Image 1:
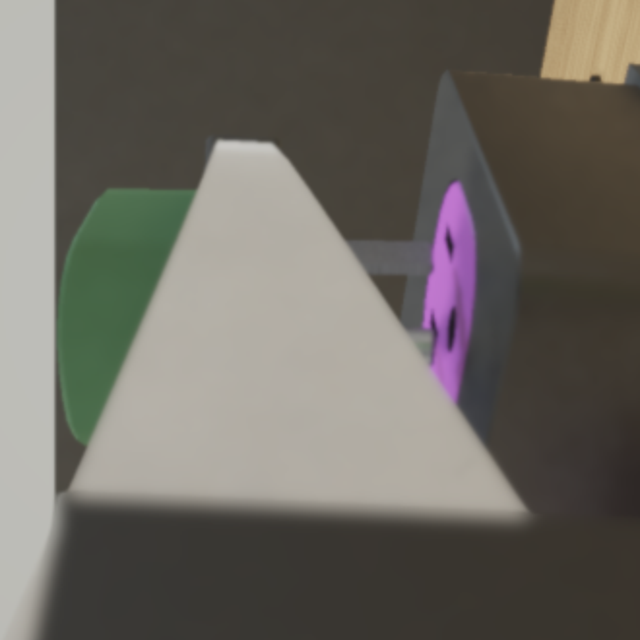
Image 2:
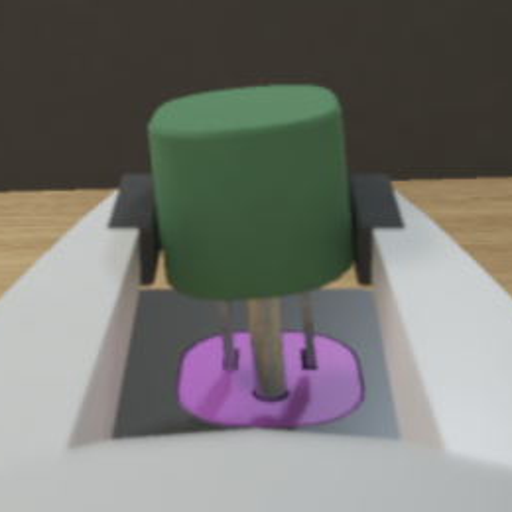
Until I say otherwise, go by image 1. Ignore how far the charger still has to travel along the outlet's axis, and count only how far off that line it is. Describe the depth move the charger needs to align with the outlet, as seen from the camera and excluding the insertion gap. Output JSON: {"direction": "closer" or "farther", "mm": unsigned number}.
{"direction": "farther", "mm": 4.4}
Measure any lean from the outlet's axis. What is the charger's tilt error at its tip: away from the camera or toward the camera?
The tip is off by 6° toward the camera.
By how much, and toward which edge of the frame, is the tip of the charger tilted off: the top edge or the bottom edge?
3° toward the top edge
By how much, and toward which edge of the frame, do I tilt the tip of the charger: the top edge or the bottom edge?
3° toward the bottom edge
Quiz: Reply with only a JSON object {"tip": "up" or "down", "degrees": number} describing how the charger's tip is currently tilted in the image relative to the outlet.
{"tip": "up", "degrees": 3}
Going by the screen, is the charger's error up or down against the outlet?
The error is down on the screen.
